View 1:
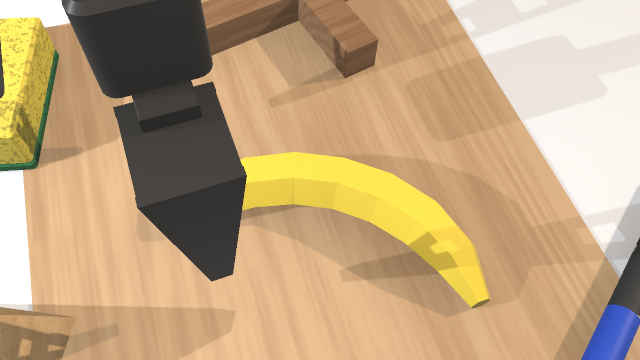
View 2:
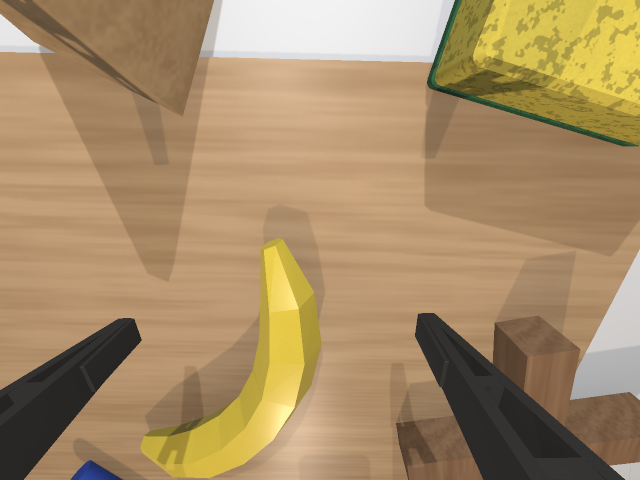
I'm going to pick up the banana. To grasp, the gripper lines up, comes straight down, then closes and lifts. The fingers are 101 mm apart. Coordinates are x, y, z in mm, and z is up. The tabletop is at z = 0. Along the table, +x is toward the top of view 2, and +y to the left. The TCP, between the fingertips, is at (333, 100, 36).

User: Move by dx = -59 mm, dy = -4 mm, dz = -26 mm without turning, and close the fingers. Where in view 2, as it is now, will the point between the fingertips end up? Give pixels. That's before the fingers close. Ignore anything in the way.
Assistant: (297, 382)

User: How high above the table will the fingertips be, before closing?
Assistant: 10 mm

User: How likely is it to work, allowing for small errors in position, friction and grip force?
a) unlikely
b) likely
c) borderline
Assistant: b
